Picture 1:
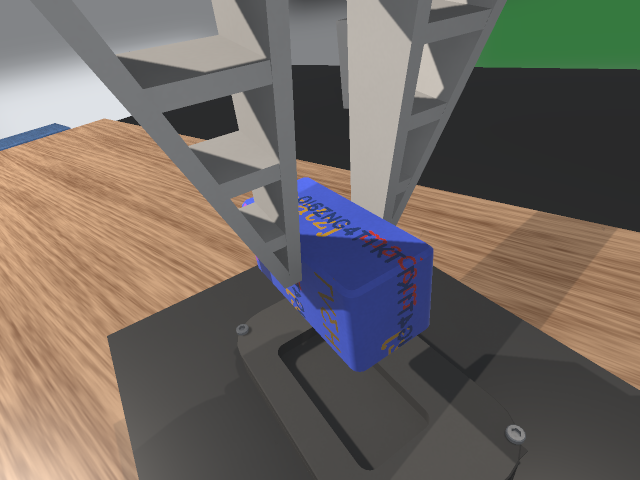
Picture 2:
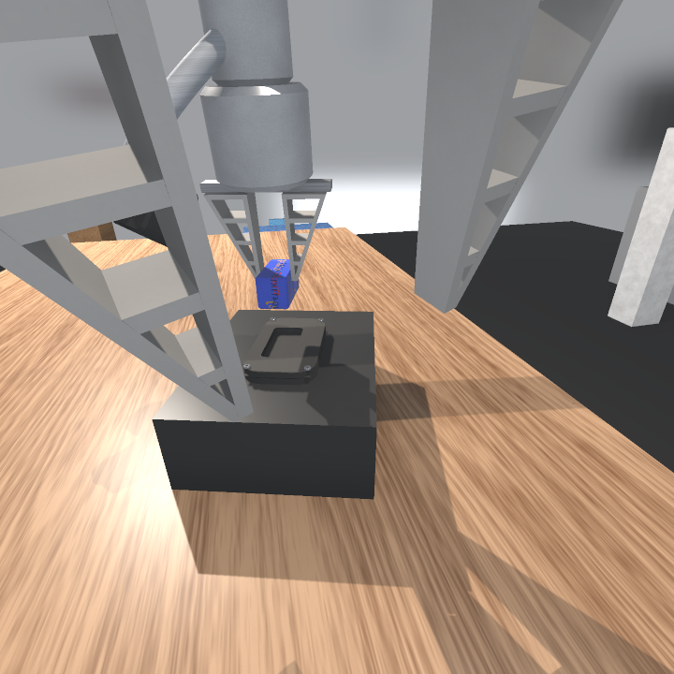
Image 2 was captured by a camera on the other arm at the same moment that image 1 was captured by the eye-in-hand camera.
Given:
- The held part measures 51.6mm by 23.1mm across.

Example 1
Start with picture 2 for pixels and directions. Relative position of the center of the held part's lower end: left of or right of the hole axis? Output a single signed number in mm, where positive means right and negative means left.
1
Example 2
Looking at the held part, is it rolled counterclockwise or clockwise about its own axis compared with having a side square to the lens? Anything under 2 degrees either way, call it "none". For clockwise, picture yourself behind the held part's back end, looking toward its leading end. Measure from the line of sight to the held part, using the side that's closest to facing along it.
Clockwise
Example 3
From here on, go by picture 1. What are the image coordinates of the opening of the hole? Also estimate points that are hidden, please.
[345, 380]
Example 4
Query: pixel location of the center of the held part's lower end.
[333, 292]
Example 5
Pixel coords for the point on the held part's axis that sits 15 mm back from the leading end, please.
[327, 249]
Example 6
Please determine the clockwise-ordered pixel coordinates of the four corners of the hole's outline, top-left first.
[274, 349], [330, 316], [435, 419], [367, 476]
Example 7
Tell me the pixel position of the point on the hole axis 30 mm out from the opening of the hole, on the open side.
[336, 317]
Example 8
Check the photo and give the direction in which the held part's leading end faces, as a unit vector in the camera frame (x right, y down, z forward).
[0.12, 0.82, 0.56]
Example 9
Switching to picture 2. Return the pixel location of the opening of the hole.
[283, 341]
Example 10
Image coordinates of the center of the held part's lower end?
[280, 297]
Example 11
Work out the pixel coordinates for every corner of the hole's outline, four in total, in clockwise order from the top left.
[275, 327], [303, 327], [292, 357], [259, 356]
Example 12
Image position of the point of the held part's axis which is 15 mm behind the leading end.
[278, 278]
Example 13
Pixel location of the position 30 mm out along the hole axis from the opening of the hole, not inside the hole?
[280, 307]
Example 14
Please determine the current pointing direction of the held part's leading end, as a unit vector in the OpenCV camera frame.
[0.01, 0.90, 0.44]
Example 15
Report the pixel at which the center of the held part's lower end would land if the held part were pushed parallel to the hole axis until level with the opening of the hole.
[283, 340]
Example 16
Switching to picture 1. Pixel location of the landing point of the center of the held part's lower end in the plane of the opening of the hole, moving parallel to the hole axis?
[345, 378]
